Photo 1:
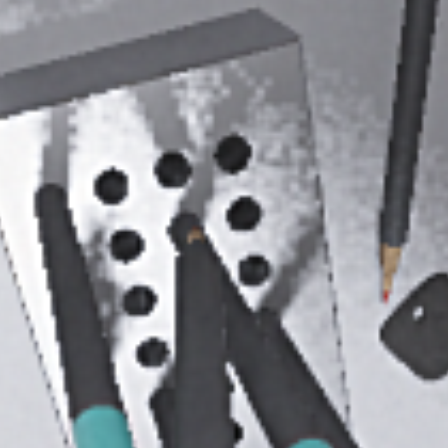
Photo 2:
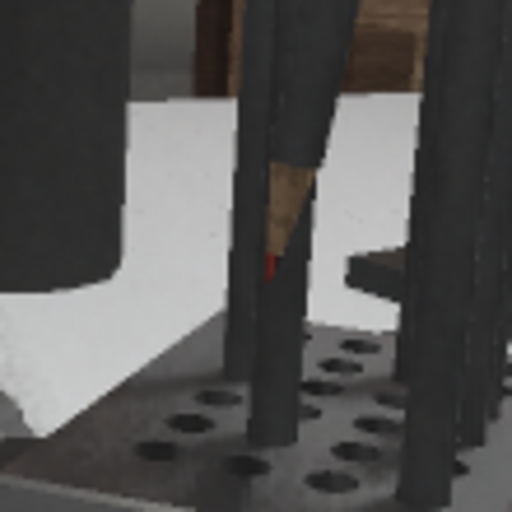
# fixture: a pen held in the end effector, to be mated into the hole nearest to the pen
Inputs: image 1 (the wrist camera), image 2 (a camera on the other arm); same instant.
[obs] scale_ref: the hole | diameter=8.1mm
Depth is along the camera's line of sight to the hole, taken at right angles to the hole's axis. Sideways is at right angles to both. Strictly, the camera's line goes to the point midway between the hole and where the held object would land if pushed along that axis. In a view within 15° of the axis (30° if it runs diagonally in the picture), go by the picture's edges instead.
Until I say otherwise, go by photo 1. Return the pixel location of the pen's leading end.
(195, 227)
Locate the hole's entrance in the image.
(172, 170)
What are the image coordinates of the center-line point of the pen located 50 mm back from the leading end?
(200, 338)
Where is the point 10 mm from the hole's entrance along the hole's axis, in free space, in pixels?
(180, 184)
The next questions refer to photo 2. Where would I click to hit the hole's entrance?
(244, 466)
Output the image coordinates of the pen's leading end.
(267, 281)
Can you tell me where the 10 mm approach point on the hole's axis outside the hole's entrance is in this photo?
(248, 399)
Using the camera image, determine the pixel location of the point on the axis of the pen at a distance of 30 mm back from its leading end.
(316, 67)
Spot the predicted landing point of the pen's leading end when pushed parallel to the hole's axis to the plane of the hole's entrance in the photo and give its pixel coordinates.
(255, 459)
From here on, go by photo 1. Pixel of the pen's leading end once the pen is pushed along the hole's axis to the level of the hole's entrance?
(173, 187)
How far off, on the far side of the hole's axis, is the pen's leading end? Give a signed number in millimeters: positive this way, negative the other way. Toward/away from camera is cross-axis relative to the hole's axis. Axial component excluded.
3
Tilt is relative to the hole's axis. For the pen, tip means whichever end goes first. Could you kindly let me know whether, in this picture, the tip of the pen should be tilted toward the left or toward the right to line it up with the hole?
The tip should be tilted toward the left.
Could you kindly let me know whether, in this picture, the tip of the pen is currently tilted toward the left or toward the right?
The tip is tilted toward the right.
